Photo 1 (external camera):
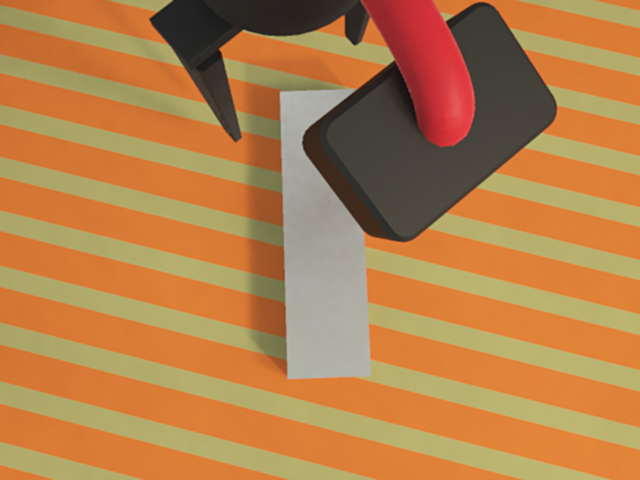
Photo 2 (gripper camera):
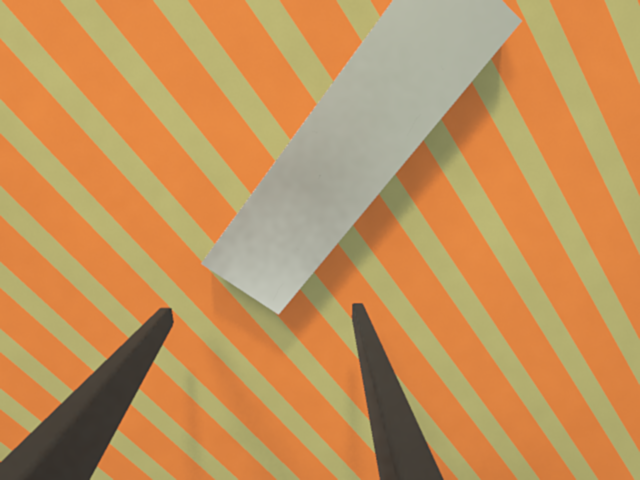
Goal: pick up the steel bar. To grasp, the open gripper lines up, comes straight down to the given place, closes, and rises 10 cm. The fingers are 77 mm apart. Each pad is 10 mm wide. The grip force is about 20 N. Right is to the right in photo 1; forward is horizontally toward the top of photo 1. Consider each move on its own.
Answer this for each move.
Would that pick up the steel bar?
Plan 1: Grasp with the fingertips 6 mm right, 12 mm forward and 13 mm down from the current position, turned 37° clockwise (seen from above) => No
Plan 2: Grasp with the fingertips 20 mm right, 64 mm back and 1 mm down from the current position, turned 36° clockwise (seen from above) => No
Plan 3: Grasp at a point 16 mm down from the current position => No
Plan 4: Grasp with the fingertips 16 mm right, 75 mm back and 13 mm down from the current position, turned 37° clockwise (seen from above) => Yes
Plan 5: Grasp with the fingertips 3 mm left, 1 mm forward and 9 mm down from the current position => No
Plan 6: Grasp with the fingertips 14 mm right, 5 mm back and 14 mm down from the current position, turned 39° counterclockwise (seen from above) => No
